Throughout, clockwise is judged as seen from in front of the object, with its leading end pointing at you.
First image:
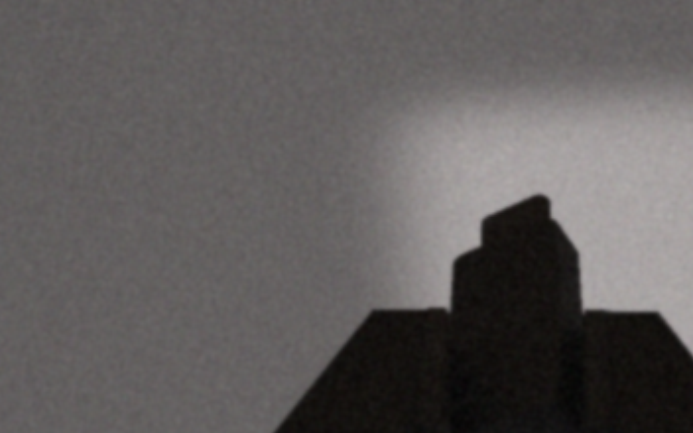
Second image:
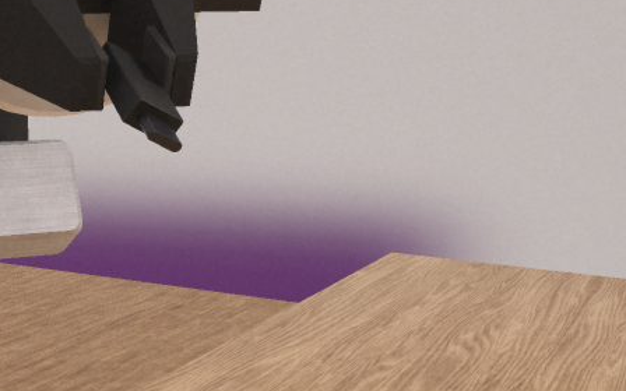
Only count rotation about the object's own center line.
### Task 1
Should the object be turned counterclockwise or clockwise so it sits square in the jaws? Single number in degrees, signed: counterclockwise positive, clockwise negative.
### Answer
+30
